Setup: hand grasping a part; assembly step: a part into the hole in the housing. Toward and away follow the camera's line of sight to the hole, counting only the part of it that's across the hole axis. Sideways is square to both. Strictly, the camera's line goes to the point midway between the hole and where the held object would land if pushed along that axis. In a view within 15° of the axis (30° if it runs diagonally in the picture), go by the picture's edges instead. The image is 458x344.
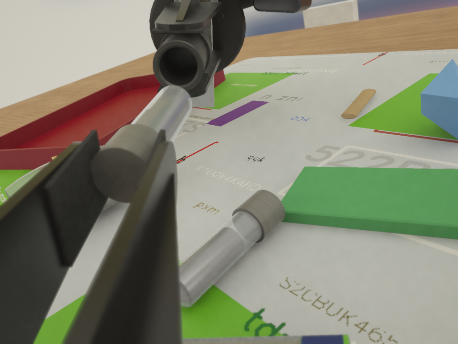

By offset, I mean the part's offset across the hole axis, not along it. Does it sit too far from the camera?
Yes.
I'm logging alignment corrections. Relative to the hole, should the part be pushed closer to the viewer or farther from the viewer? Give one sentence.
It should be pushed closer to the viewer.
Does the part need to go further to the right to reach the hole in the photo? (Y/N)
N
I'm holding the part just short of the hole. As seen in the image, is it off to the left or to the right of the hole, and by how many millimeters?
To the right, 4.4 mm
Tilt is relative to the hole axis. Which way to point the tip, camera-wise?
Away from the camera.
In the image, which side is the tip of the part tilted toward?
Right
